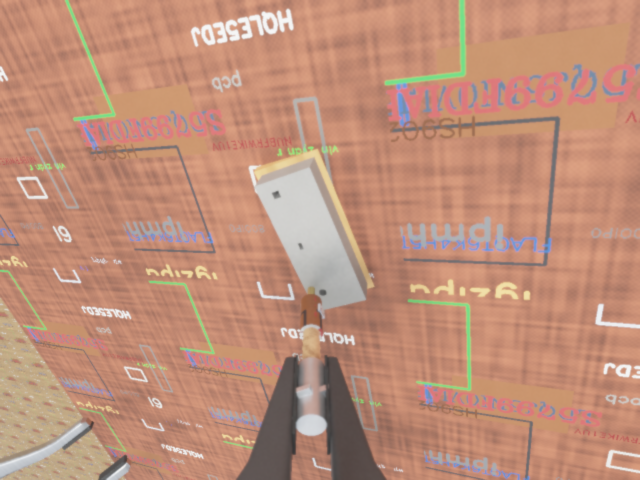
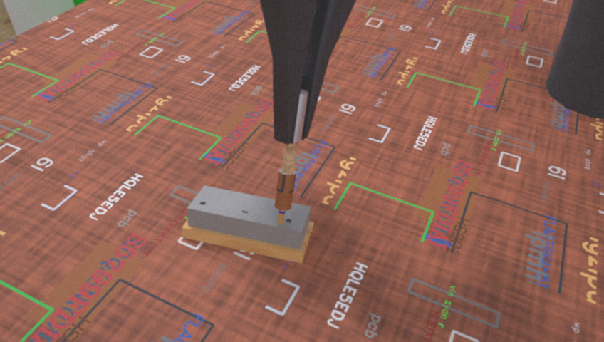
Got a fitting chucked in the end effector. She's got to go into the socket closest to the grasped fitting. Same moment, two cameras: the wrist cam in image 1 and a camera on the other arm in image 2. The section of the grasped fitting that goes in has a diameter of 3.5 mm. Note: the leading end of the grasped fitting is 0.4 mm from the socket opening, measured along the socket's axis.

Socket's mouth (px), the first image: (322, 292)
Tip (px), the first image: (311, 289)
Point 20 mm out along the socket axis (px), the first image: (316, 319)
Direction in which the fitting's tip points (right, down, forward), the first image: [0.00, -0.46, 0.89]
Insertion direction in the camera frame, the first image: [0.15, -0.49, 0.86]
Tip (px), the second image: (280, 223)
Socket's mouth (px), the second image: (288, 220)
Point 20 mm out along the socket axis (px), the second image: (290, 192)
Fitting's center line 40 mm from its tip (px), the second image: (289, 159)
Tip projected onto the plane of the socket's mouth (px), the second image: (280, 223)
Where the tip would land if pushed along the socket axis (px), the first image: (311, 288)

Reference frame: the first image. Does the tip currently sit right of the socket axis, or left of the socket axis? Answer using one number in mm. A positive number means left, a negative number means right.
5.6

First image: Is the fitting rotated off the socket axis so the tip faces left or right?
Left

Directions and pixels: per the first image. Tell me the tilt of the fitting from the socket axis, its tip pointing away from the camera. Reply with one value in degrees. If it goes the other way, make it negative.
4

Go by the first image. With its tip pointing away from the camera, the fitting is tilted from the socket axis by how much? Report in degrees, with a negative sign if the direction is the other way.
4

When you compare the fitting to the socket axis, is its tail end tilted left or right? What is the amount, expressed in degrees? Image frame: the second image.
Right, 3°

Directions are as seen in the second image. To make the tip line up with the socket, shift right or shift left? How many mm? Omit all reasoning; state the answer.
Right, 4.4 mm

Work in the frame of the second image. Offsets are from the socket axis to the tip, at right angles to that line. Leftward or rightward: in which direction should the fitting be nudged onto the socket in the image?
Rightward
